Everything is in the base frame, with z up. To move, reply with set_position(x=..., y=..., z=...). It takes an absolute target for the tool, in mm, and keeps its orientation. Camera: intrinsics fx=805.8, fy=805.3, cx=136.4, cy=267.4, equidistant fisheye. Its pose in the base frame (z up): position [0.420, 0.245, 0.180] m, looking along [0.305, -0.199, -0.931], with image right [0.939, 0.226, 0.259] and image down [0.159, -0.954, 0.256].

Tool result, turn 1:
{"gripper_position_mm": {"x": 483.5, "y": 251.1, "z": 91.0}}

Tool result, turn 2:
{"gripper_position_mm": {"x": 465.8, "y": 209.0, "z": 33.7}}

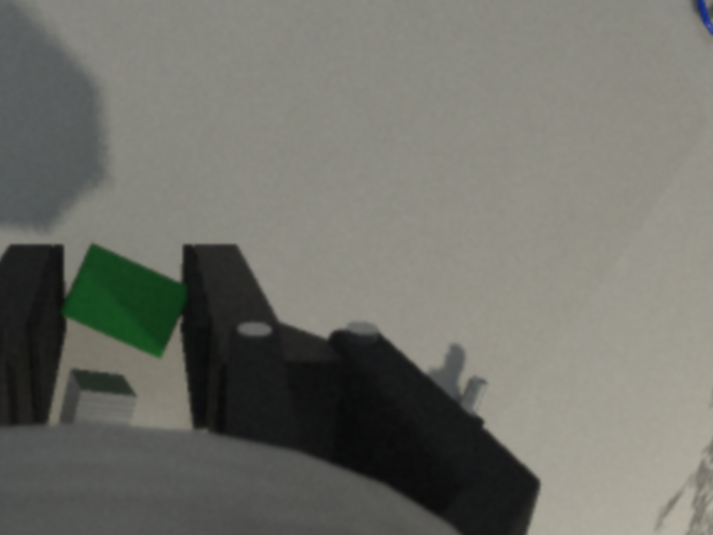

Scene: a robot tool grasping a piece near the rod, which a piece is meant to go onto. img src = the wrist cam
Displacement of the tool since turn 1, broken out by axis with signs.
{"x": -17.7, "y": -42.1, "z": -57.3}
